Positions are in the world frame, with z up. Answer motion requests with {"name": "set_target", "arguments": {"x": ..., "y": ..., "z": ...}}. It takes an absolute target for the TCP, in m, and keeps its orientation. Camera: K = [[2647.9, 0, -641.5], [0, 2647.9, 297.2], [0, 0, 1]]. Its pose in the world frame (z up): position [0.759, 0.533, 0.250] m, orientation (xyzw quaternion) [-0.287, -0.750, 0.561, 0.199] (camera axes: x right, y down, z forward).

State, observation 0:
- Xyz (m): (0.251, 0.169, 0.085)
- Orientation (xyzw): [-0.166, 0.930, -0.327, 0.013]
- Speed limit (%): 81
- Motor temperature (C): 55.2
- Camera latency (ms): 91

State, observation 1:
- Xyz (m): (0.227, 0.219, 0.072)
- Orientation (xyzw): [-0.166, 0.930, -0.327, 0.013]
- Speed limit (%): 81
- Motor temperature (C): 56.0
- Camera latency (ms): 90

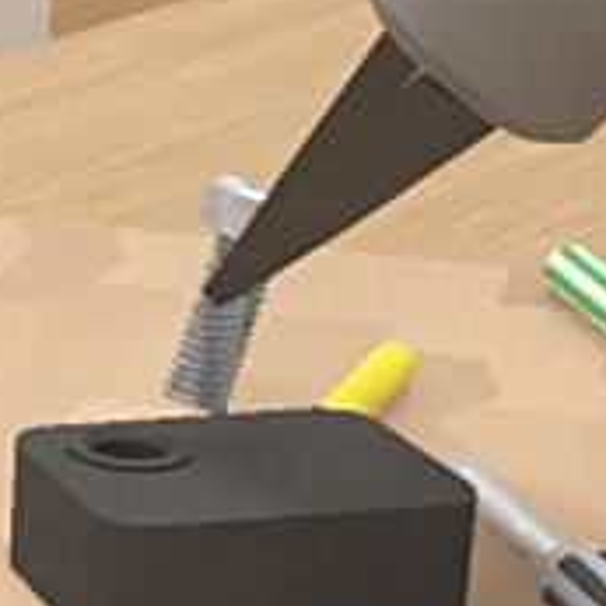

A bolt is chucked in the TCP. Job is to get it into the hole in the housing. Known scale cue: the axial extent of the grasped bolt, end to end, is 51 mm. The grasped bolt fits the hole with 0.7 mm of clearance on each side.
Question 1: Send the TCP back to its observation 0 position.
{"name": "set_target", "arguments": {"x": 0.251, "y": 0.169, "z": 0.085}}

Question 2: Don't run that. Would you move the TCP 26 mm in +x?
{"name": "set_target", "arguments": {"x": 0.253, "y": 0.219, "z": 0.072}}
